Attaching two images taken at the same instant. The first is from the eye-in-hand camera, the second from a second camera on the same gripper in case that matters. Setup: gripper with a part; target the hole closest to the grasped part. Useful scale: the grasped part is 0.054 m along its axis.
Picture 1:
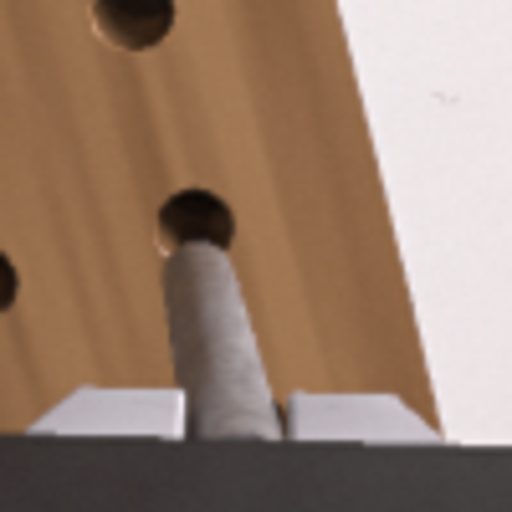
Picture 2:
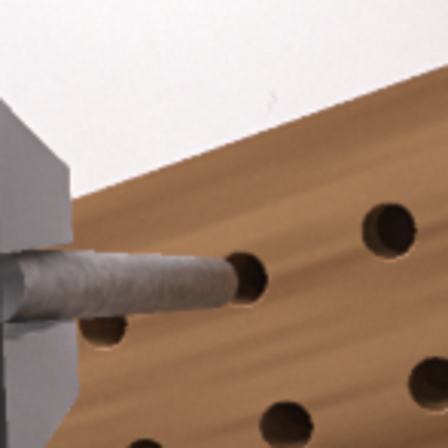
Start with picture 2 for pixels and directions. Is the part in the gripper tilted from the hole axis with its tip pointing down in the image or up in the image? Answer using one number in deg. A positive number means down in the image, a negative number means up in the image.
+4.2

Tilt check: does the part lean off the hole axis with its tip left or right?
right

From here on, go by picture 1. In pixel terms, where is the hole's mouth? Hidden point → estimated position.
[194, 227]

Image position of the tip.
[197, 277]

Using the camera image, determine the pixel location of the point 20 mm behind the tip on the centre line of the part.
[210, 336]

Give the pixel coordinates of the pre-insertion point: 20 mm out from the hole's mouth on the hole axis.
[187, 293]

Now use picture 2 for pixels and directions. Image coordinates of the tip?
[213, 283]

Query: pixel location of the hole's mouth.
[241, 279]

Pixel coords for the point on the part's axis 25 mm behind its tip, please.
[133, 284]

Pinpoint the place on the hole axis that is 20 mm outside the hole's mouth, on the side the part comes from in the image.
[203, 292]

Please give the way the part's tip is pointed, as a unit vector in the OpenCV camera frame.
[0.48, 0.07, 0.88]

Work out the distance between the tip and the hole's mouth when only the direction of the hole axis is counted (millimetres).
15 mm

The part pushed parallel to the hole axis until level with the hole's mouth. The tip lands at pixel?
[241, 274]

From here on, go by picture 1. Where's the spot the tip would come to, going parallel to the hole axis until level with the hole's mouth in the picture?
[202, 228]
